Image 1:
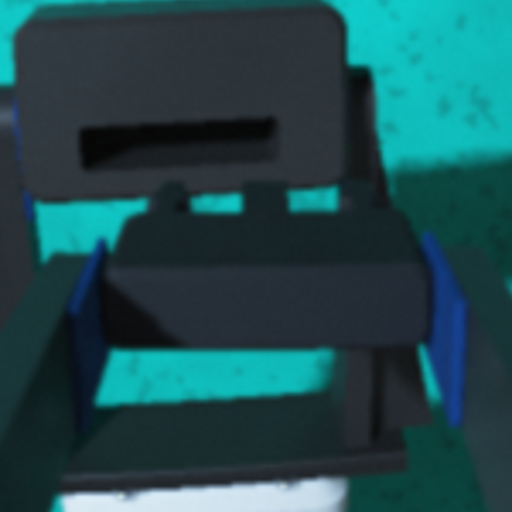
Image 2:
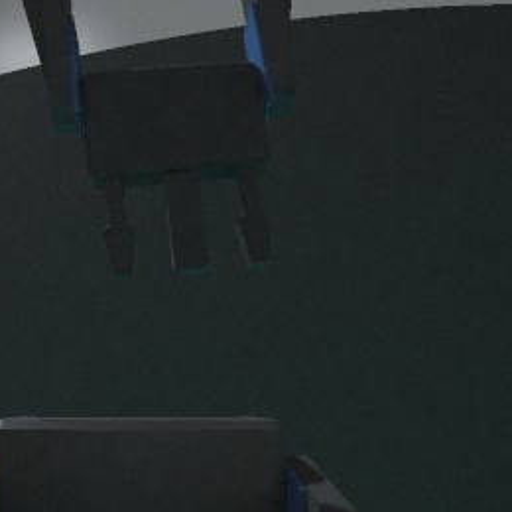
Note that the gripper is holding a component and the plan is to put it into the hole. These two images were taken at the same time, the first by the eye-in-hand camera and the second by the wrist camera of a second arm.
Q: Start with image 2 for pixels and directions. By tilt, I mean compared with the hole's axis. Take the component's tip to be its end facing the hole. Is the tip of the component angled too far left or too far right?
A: Too far right

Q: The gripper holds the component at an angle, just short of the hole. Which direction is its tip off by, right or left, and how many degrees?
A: Right, 5.2 degrees

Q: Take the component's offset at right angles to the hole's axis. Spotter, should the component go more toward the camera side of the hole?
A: No

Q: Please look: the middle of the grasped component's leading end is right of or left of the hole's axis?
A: Right

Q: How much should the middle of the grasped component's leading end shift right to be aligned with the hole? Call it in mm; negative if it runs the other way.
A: -12

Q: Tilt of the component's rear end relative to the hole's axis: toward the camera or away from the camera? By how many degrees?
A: Away, 1.0 deg
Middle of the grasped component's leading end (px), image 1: [265, 203]
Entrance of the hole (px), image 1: [179, 144]
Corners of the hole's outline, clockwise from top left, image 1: [77, 126], [278, 116], [280, 161], [80, 172]
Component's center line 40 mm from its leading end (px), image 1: [266, 303]
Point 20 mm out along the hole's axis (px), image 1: [182, 176]
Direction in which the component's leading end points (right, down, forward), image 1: [-0.01, -0.15, 0.99]
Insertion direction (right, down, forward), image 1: [-0.10, -0.17, 0.98]
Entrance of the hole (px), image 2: [130, 420]
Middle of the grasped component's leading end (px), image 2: [191, 271]
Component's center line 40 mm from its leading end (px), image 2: [169, 86]
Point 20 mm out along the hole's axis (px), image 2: [130, 316]
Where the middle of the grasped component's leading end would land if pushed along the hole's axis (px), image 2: [192, 420]
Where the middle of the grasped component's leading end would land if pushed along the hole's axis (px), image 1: [249, 154]
